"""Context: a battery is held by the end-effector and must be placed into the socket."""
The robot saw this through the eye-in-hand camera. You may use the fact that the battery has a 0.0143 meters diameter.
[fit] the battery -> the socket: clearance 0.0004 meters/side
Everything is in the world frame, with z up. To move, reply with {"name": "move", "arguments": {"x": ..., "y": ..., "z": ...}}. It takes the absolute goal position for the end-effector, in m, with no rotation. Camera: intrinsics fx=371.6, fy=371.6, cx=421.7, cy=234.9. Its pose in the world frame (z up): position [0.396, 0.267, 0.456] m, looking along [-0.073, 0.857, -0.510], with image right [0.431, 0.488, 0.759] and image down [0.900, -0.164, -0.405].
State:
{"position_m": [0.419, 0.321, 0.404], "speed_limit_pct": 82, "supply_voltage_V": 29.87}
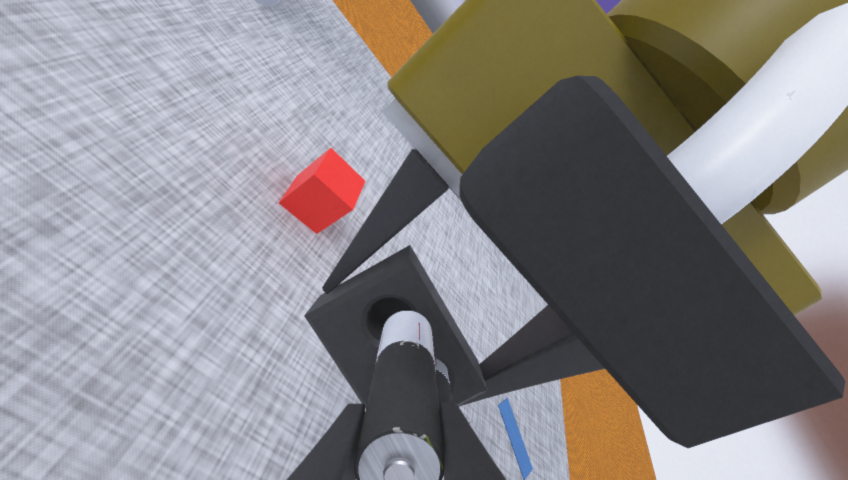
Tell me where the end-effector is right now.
[0.419, 0.321, 0.404]
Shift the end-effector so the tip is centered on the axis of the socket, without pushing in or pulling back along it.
{"name": "move", "arguments": {"x": 0.416, "y": 0.318, "z": 0.400}}
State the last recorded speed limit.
82%
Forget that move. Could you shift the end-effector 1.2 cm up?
{"name": "move", "arguments": {"x": 0.419, "y": 0.321, "z": 0.416}}
